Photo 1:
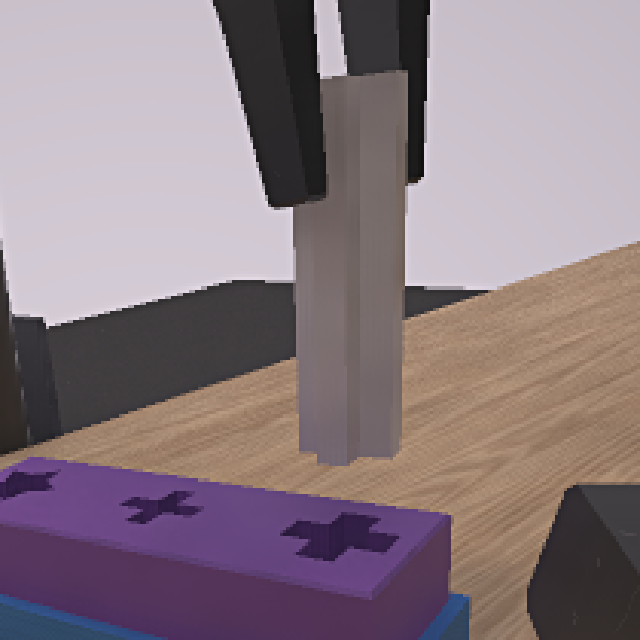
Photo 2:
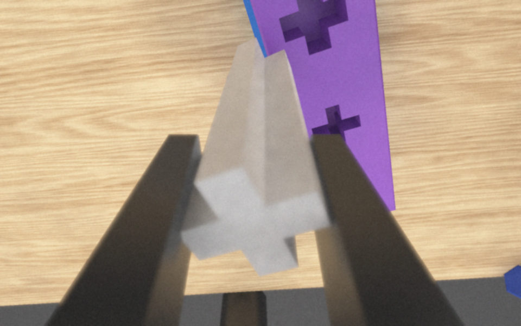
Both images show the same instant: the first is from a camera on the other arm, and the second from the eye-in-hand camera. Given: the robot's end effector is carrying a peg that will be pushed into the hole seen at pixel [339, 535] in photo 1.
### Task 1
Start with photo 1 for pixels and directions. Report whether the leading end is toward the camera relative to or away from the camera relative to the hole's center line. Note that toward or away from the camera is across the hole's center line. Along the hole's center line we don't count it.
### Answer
away

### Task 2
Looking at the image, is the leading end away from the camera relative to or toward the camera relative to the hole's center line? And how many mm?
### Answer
away, 29 mm

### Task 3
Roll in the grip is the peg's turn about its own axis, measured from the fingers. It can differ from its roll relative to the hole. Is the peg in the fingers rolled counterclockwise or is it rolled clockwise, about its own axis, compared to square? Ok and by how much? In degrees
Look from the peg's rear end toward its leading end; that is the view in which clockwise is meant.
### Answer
counterclockwise, 23.5 degrees

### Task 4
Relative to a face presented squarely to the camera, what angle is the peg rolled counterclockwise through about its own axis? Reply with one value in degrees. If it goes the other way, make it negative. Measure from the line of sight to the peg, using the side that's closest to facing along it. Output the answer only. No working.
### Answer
-20.1

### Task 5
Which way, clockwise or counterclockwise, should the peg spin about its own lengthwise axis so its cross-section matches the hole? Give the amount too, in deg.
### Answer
clockwise, 4.7 degrees

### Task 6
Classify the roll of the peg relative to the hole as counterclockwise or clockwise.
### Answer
counterclockwise

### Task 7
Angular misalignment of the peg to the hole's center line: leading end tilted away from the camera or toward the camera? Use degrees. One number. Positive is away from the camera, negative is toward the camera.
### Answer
-1.4

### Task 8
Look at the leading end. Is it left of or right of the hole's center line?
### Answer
right

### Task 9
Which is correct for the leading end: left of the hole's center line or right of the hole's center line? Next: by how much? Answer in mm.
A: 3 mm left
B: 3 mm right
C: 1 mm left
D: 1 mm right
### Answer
B
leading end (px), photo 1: (349, 451)
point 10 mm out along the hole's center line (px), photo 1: (338, 497)
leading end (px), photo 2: (259, 70)
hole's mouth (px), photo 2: (313, 19)
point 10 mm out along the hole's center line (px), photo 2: (318, 23)
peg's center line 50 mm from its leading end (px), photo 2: (256, 125)
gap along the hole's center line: 12 mm
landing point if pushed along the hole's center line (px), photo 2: (258, 63)
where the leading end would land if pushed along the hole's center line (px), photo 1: (350, 491)

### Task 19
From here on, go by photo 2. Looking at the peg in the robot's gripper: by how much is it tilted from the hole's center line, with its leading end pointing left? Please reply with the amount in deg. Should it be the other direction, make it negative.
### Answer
-1.6

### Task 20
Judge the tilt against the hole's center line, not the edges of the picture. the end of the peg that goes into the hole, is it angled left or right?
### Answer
right
